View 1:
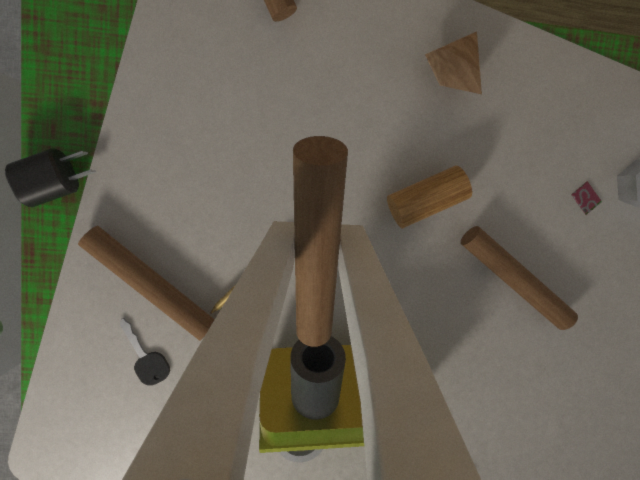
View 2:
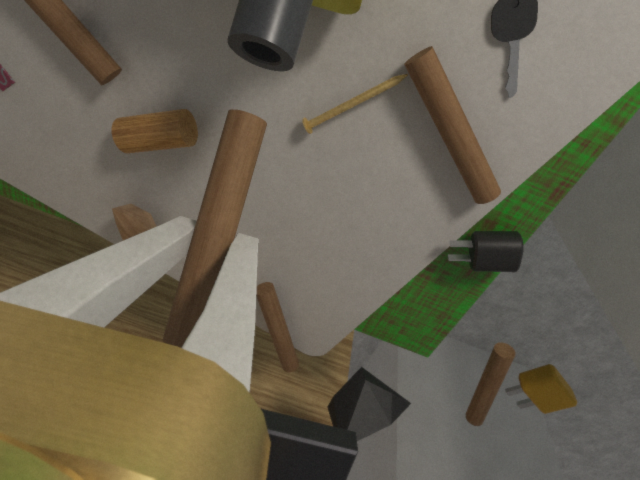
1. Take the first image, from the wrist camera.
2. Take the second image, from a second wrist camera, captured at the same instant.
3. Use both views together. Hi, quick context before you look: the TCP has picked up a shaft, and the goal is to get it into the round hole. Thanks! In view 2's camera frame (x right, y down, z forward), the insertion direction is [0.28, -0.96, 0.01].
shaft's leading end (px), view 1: [314, 330]
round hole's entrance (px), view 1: [318, 356]
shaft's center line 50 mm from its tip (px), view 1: [316, 263]
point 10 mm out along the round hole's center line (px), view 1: [318, 347]
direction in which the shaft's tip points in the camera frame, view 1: [-0.02, 0.72, 0.69]
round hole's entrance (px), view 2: [260, 53]
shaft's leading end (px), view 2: [247, 117]
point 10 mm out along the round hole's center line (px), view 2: [254, 74]
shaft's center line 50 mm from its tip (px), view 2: [216, 226]
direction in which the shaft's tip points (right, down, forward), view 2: [0.27, -0.96, 0.01]
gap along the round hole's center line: 30 mm
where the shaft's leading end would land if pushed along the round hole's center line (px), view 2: [267, 52]
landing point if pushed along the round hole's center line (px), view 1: [312, 361]
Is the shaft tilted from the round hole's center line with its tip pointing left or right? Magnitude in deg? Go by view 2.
0 degrees
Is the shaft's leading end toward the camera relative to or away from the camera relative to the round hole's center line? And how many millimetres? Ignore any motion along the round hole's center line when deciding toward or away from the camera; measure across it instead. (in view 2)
toward, 4 mm
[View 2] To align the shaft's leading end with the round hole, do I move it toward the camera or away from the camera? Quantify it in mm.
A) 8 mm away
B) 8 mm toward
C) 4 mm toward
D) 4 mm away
D
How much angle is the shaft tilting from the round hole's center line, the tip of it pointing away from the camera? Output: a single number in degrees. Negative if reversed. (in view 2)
0
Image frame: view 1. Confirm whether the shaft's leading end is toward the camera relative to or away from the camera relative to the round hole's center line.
toward
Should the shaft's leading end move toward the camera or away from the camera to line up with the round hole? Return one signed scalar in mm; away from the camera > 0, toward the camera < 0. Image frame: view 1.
3
